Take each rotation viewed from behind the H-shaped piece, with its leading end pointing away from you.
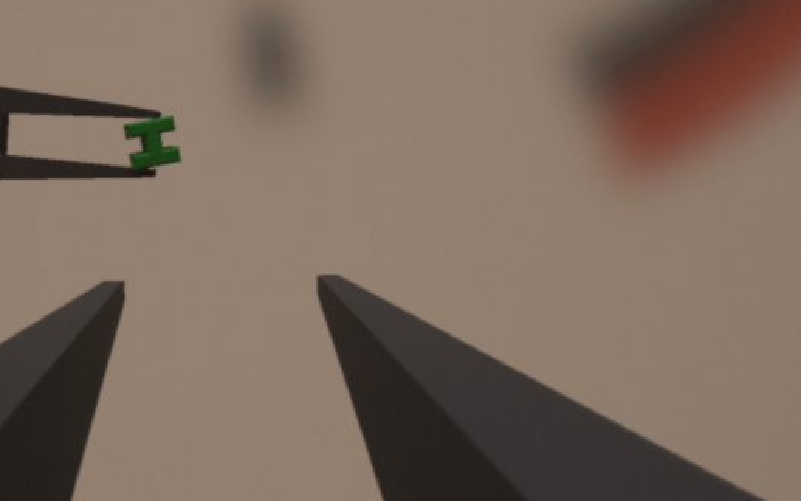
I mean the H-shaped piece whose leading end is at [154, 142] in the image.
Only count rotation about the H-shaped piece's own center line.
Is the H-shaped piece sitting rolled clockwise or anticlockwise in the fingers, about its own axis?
clockwise
